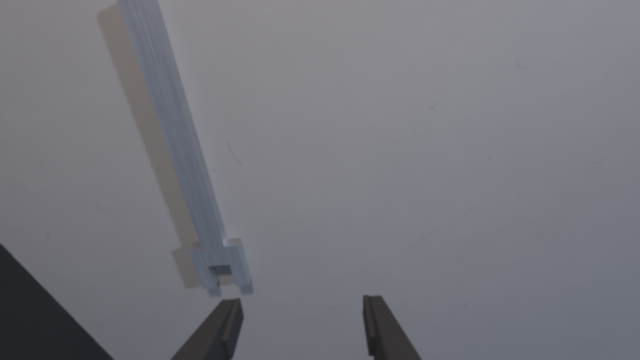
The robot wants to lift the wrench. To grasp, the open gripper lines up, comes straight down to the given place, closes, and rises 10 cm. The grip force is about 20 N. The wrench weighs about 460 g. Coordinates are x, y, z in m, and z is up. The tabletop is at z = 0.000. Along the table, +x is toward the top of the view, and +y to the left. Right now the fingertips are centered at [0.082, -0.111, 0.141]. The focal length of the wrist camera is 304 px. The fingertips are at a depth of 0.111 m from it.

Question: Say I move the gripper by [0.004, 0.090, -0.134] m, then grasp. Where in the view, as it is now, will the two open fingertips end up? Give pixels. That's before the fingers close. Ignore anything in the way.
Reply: [164, 160] and [221, 159]

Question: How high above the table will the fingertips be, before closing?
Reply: 0.007 m

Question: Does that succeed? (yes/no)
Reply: yes

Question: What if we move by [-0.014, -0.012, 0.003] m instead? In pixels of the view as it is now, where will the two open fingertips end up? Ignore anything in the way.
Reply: [277, 338] and [394, 336]

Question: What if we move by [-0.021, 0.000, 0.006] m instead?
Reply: [244, 358] and [361, 356]

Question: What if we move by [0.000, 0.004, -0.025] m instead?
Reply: [247, 261] and [347, 258]

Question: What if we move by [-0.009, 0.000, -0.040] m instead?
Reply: [263, 255] and [351, 252]
